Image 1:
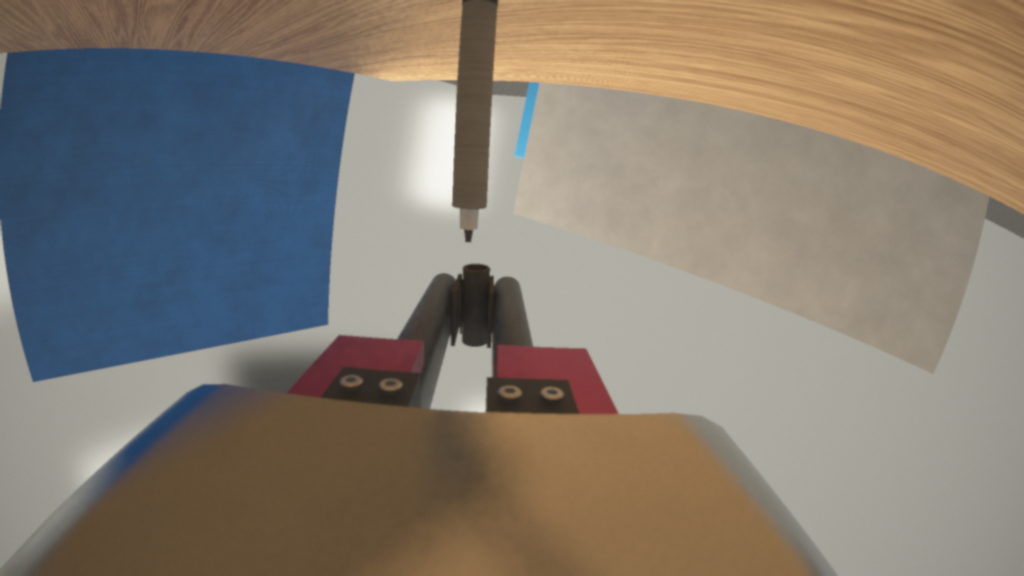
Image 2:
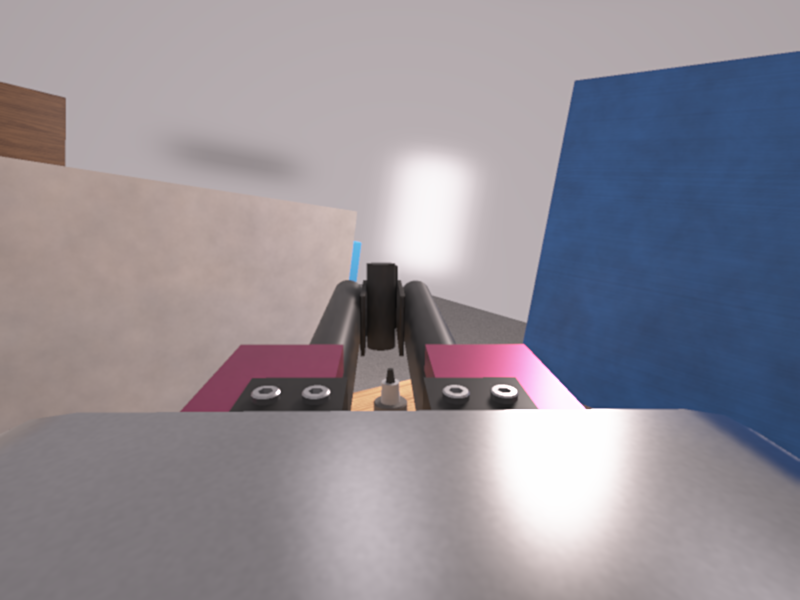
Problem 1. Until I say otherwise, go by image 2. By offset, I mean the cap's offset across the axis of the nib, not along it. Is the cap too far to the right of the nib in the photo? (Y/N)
N

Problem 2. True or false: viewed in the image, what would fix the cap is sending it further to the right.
True

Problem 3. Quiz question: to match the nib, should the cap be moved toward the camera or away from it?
Away from it

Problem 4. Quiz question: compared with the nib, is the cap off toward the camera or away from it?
Toward it

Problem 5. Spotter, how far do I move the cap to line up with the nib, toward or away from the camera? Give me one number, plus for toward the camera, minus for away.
-1.9 mm

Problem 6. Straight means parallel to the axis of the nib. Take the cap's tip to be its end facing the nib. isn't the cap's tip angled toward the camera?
yes

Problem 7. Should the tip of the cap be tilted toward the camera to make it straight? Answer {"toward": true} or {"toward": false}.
{"toward": false}
